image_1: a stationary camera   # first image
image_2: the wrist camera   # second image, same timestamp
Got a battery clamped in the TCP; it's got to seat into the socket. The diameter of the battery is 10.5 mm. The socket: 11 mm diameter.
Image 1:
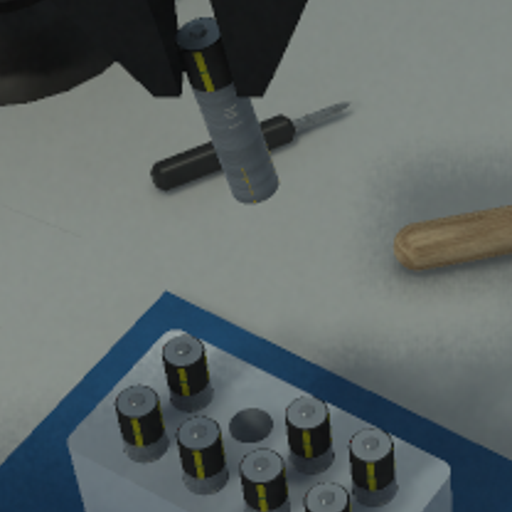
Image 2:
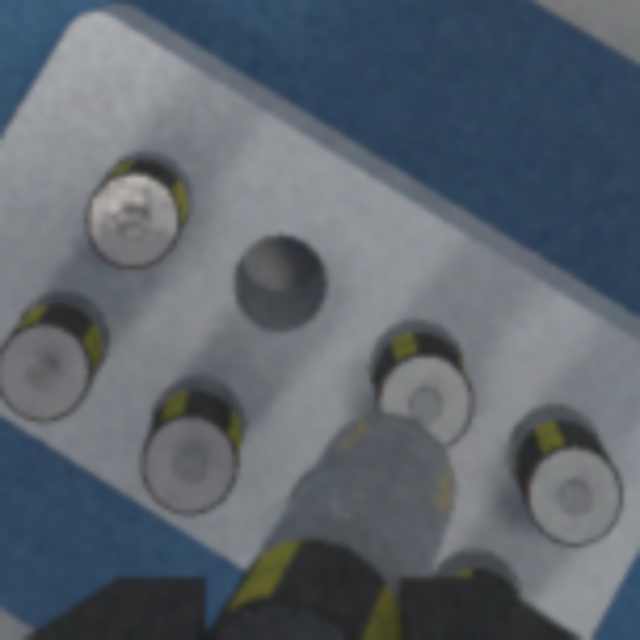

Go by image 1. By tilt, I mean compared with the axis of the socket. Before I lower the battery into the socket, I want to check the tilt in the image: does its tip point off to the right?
Yes
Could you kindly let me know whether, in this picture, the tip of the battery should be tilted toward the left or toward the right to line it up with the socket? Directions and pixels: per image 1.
The tip should be tilted toward the left.
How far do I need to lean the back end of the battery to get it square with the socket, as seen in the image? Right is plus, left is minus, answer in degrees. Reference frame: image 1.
9.5°
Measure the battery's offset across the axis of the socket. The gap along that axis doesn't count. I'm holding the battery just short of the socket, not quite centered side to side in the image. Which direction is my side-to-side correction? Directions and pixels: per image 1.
Leftward.
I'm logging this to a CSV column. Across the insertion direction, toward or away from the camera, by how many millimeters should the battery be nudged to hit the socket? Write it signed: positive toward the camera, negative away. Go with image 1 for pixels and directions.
-2
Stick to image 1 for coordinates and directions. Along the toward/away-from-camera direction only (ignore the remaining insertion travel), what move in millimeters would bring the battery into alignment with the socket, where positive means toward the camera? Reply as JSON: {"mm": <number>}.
{"mm": -2}
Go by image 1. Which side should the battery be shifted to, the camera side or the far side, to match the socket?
The far side, 2 mm.
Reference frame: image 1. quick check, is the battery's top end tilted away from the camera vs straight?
yes
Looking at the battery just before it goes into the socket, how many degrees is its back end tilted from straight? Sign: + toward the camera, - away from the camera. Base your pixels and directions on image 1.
-2.1°
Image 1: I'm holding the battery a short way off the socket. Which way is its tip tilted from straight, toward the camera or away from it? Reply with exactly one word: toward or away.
toward
